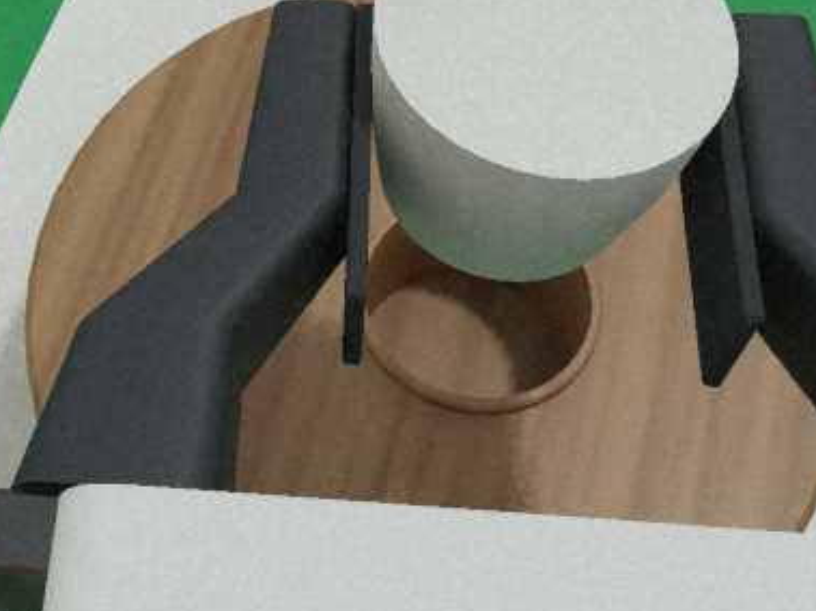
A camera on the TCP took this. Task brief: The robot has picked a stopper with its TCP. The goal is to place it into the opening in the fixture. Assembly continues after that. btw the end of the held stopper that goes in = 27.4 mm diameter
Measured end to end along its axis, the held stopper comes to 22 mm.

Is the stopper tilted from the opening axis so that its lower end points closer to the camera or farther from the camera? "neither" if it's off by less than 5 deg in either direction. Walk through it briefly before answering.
If it were straight, the stopper would be seen about 32° from end-on
It's seen about 34° from end-on
Its upper end leans 34 - 32 = 2° farther from the camera, so its lower end points closer to the camera
=> neither

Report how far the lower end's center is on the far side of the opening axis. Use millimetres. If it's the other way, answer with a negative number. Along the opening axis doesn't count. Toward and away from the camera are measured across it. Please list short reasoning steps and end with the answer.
Lower end at [502, 172], opening at [477, 293]
Gap along the axis ≈ 44.8 mm
Pushed straight in, it lands at [456, 365]
Its miss has a component of 74.8 px closer to the camera
Scale that way ≈ 7.34 px/mm
Offset = 74.8 / 7.34 = 10.2 mm
=> -10.2

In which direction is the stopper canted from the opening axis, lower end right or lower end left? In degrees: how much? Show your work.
Lower end at [502, 172]
20 mm back along its center line: [548, 42]
If it were straight, that would be at [532, 45]
The difference has a component of 14.8 px right
At about 12.57 px/mm, that's 14.8 / 12.57 = 1.2 mm
Its upper end leans asin(1.2 / 20) = 3° that way, so its lower end points left
=> 3 deg left

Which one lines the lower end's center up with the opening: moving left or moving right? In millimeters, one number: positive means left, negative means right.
-0.4

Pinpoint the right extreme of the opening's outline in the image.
[590, 321]

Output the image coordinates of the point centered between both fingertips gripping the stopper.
[527, 50]

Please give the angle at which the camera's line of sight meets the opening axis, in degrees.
27

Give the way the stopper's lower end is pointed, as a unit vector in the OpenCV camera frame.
[0.00, 0.55, 0.83]
